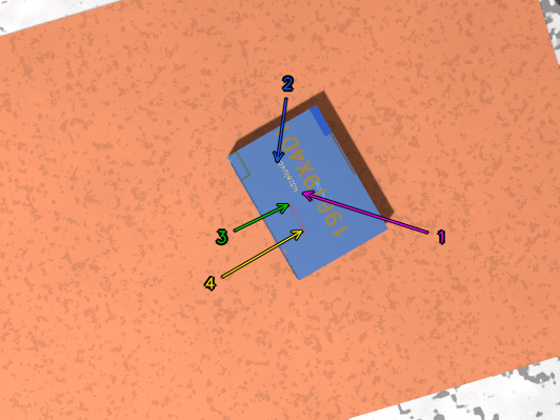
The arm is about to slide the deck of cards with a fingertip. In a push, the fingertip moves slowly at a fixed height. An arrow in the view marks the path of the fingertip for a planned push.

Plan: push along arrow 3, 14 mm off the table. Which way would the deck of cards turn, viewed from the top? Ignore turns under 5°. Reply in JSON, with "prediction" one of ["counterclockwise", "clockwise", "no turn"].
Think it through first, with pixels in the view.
The push goes from [234, 230] to [287, 204].
In the view, it goes mostly right.
The center of mass is at [306, 192].
The push's line passes through the center of mass.
Pushing right, through the center of mass, slides it with almost no turn.
Answer: {"prediction": "no turn"}
